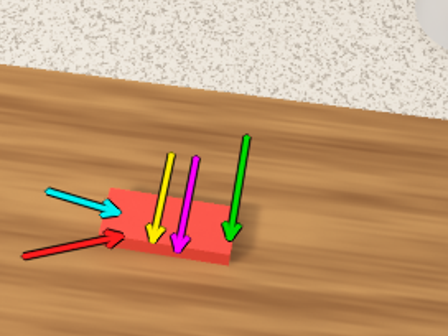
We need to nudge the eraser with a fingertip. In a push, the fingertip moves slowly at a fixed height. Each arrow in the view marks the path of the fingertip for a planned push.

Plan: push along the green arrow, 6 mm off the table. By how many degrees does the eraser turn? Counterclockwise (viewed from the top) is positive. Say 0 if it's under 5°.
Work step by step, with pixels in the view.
The push goes from (246, 137) to (229, 237).
In the view, it goes mostly down.
The center of mass is at (169, 226).
The push's line passes right of the center of mass.
Pushing down, right of the center of mass, turns it clockwise.
Answer: -31
